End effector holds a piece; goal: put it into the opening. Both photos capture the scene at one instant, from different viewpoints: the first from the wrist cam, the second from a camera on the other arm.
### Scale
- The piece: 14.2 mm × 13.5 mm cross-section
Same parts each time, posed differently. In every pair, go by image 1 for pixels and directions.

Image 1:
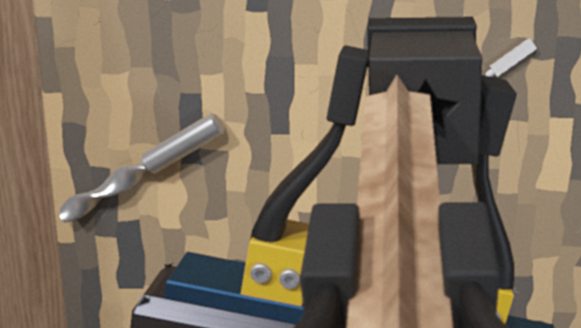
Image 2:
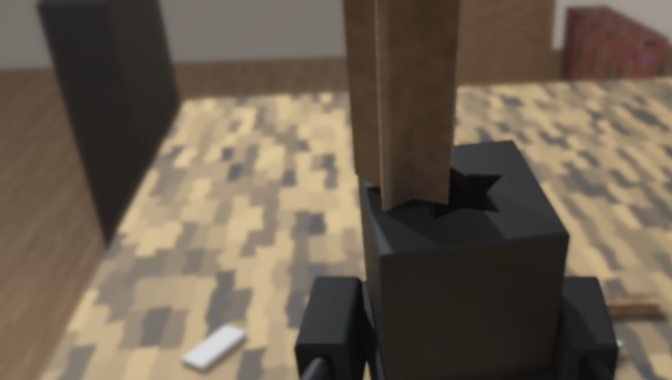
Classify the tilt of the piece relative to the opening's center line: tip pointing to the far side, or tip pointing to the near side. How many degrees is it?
near side, 8 degrees
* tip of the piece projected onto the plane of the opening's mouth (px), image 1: [397, 103]
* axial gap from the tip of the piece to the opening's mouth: 1 mm

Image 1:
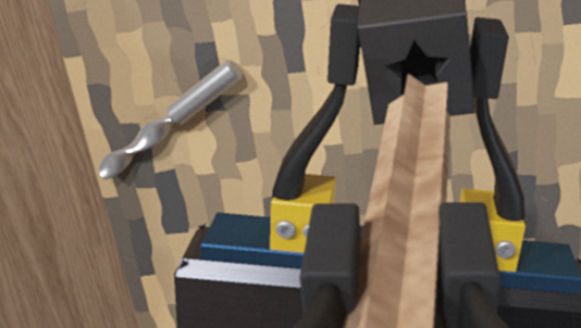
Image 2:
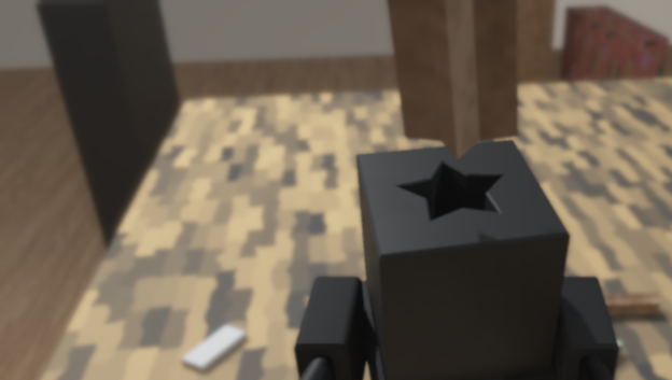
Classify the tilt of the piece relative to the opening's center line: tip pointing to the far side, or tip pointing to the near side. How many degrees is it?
near side, 1 degree
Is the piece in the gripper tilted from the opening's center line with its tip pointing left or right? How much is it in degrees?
right, 5 degrees
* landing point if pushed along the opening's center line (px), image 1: [420, 81]
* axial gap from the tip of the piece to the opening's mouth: 11 mm
